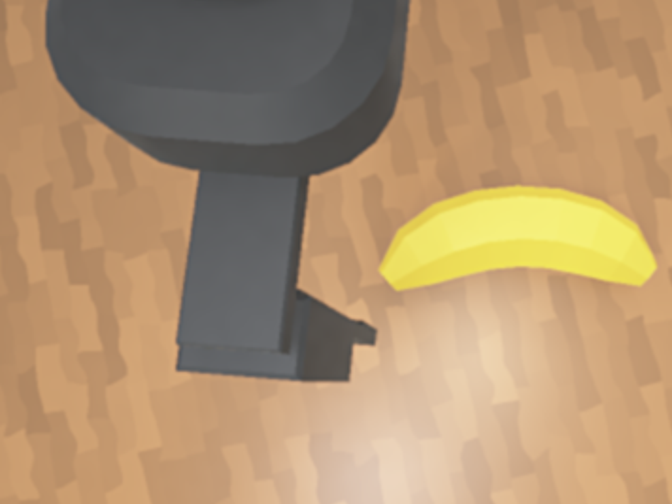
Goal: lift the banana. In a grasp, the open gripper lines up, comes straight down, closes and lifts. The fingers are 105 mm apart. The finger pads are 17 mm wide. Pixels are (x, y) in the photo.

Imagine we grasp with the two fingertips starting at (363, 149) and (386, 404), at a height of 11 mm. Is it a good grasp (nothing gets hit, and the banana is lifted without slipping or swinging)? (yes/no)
no
